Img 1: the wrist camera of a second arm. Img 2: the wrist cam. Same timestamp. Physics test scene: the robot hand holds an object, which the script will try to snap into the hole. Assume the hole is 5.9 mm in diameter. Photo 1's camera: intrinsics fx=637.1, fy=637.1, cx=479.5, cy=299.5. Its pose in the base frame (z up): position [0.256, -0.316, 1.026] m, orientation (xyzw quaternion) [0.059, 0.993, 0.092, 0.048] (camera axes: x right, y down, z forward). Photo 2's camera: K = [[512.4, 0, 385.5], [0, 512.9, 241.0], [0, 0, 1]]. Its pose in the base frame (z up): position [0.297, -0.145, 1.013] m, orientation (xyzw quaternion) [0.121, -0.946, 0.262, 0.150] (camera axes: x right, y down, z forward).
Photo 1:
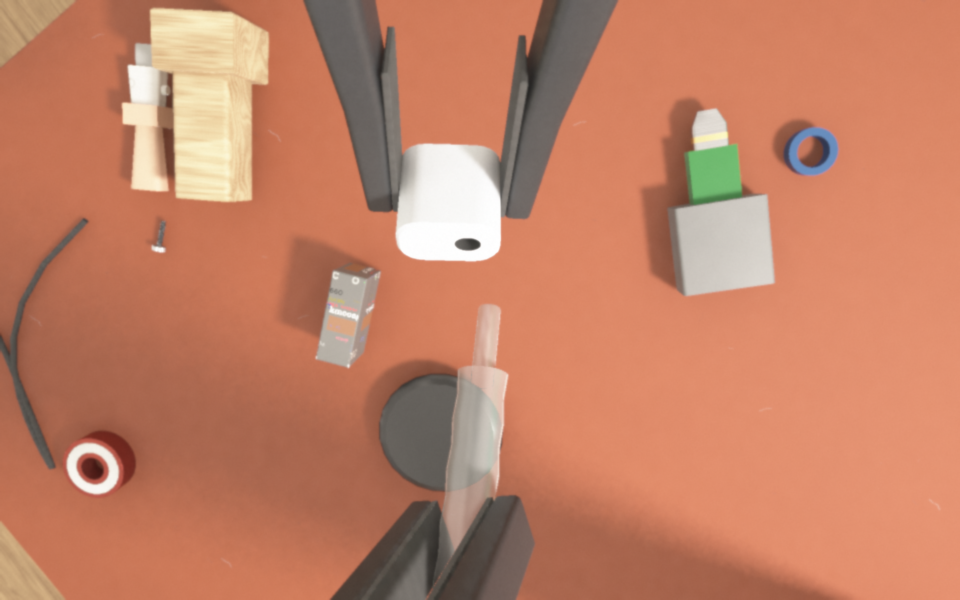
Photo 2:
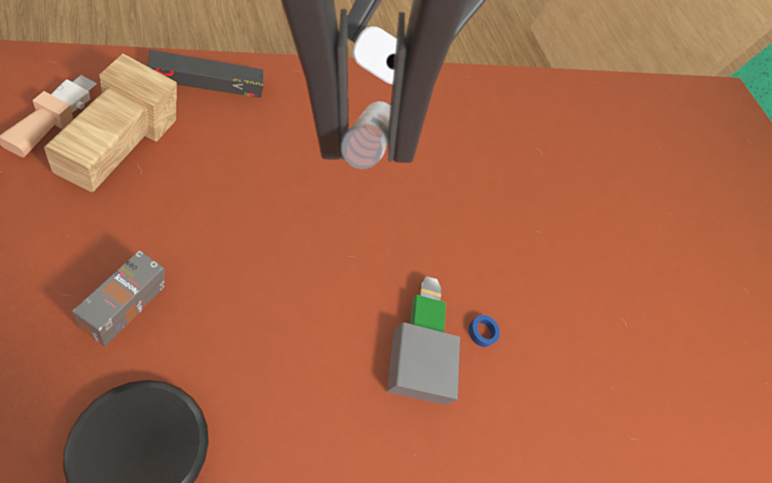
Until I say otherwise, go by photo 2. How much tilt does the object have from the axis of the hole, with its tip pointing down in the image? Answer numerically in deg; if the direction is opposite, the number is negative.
0

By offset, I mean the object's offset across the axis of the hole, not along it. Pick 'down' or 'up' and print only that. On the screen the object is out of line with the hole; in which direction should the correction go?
up

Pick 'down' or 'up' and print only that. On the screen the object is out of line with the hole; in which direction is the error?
down

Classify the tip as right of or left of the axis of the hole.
left

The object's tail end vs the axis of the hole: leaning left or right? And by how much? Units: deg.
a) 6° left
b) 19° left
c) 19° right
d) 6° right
a

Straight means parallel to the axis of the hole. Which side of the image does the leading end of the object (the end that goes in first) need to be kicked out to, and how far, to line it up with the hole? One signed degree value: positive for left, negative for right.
6°
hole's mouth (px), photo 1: (467,244)
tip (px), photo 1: (489,307)
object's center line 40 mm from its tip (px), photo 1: (471,480)
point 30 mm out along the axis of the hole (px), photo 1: (464,375)
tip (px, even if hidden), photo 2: (383,111)
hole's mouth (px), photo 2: (393,61)
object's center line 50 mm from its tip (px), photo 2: (368,137)
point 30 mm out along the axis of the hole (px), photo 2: (397,66)
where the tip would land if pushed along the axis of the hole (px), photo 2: (383,109)
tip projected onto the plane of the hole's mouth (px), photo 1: (489,280)
